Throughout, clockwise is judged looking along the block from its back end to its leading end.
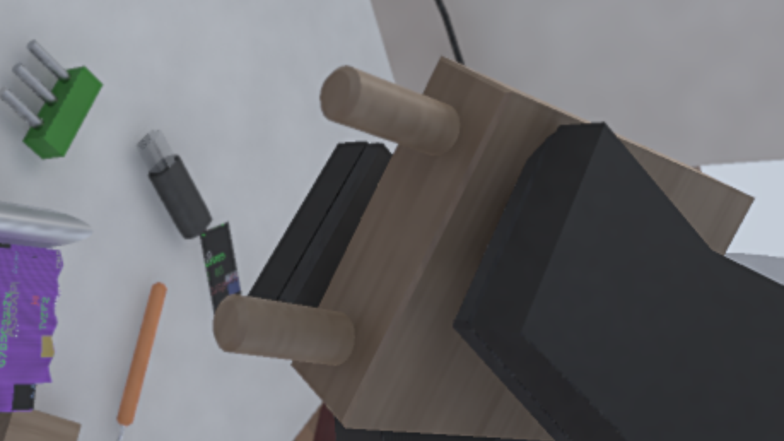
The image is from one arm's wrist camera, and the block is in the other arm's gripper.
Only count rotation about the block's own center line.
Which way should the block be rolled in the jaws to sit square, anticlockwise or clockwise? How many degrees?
27° clockwise
